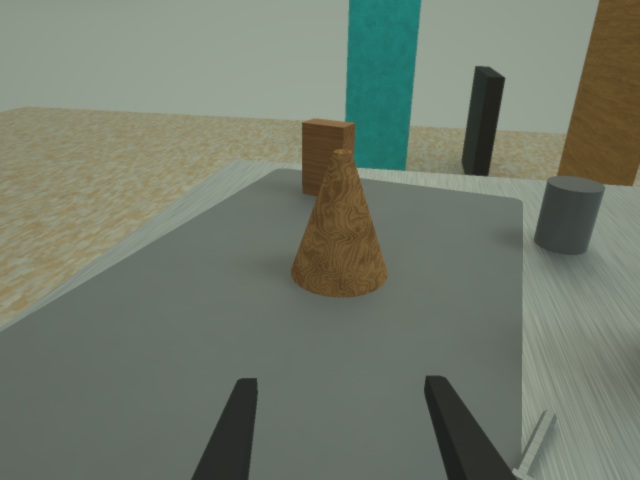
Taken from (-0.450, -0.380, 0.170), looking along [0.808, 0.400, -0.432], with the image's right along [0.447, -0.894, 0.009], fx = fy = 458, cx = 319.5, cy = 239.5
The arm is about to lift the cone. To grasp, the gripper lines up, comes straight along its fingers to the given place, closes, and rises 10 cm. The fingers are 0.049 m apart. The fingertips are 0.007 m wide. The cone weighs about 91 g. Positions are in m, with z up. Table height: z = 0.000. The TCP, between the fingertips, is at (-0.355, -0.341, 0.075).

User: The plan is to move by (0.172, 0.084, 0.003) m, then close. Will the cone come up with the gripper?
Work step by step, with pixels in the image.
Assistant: Open fingertips: (295, 174) and (369, 174)
Their height above the table: 0.078 m
Way in: clear.
The fingers overlap it by 0.004 m from their tips.
They meet a corner or a slope.
That's too steep for friction to hold.
Answer: No.

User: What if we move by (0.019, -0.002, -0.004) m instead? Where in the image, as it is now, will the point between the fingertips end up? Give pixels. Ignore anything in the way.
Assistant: (370, 359)

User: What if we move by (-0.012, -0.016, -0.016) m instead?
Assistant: (375, 474)
